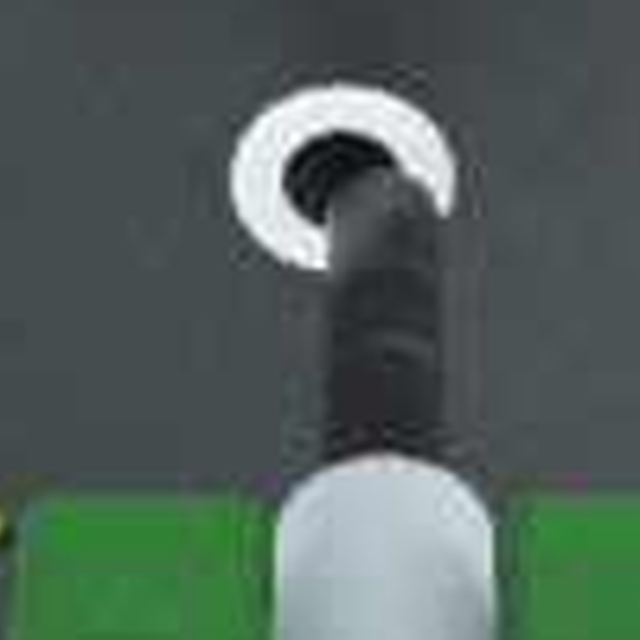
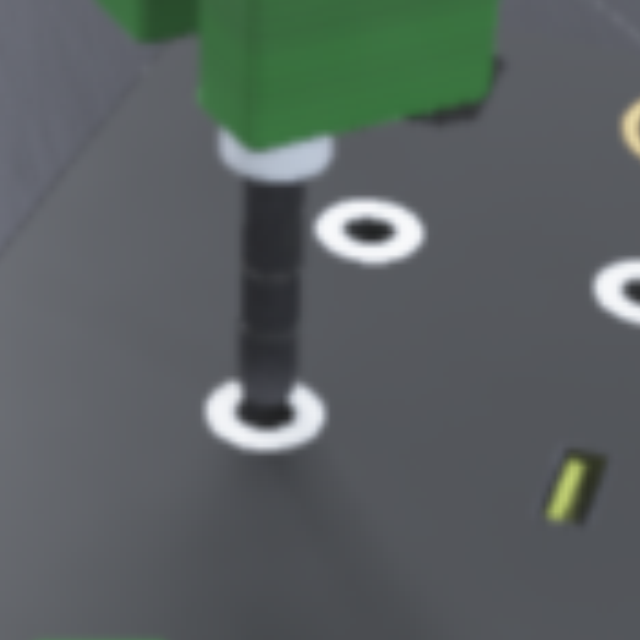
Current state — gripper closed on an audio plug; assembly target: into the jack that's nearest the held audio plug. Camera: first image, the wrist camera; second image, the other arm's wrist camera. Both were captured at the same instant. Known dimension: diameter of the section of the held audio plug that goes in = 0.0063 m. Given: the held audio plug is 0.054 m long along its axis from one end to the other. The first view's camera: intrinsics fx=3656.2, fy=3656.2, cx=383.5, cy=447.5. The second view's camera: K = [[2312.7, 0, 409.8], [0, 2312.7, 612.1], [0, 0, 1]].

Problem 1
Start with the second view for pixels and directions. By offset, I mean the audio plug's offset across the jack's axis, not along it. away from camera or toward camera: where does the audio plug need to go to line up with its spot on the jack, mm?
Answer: toward camera, 2.7 mm
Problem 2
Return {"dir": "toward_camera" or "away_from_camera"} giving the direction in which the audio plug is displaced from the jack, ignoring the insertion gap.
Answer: {"dir": "away_from_camera"}
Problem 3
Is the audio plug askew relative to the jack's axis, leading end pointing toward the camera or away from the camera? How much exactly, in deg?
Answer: 0 degrees
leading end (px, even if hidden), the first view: (384, 206)
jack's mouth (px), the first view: (342, 181)
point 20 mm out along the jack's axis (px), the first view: (339, 394)
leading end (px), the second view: (266, 393)
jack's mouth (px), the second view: (265, 412)
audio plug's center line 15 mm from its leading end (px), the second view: (271, 277)
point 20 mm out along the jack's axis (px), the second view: (271, 255)
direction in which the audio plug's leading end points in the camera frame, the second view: [-0.07, 0.74, 0.67]
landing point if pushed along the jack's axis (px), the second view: (266, 397)
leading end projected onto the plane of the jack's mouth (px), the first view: (384, 201)
